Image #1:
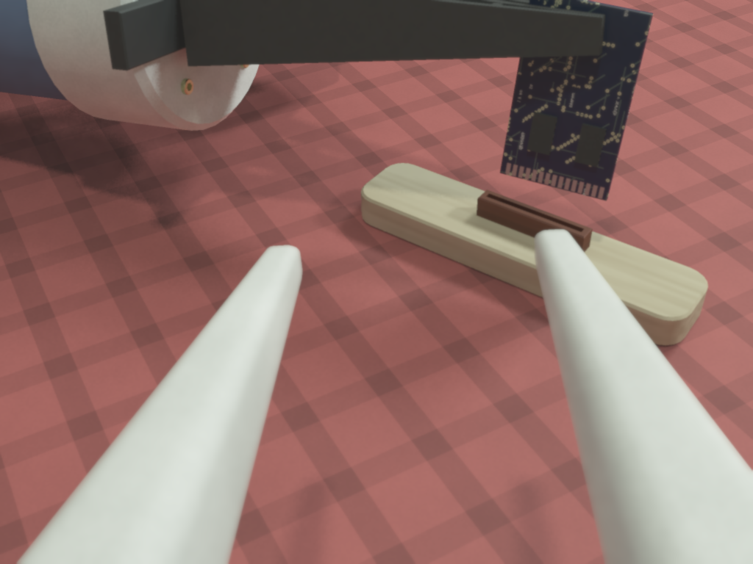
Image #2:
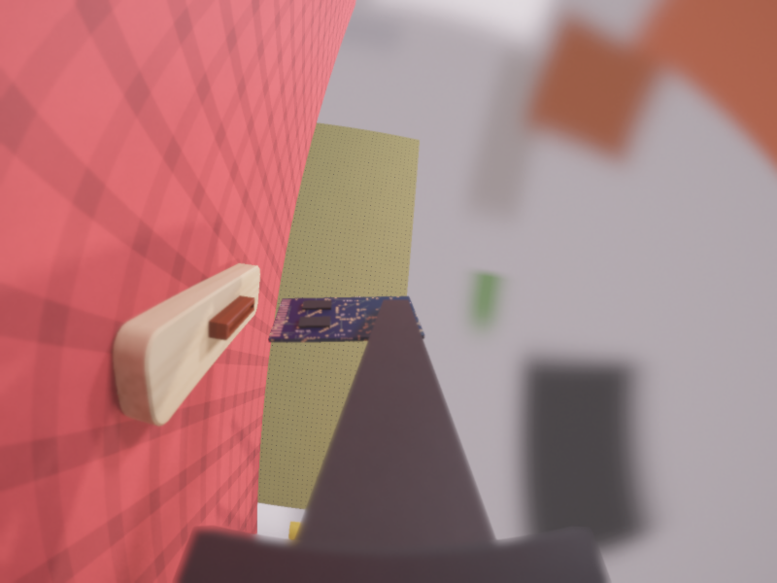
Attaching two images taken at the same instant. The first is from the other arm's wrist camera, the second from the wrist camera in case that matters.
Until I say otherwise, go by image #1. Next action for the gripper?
Tilt the grasped circuit board's tail end 4 deg left and 8 deg to the near side, pivoting on its leading end. Roll it 12 deg clockwise, as seen from its tail end. Move the grasped circuit board 4.6 mm left and 2.5 mm to the far side. Then slide it straight in.
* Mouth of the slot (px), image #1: (533, 212)
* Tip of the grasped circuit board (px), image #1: (552, 186)
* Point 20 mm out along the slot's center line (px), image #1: (540, 156)
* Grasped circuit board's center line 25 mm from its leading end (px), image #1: (569, 106)
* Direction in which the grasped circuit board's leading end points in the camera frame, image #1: [-0.08, 0.83, 0.54]
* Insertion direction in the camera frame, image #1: [0.01, 0.77, 0.64]
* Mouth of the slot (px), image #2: (242, 316)
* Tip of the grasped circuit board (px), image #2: (275, 318)
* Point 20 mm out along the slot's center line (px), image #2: (294, 324)
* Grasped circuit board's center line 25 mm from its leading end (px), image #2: (340, 317)
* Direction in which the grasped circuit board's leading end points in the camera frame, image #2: [-0.99, 0.02, -0.14]
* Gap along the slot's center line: 11.8 mm
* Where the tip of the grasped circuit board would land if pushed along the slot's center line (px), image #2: (246, 313)
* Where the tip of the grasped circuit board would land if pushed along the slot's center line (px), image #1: (548, 218)
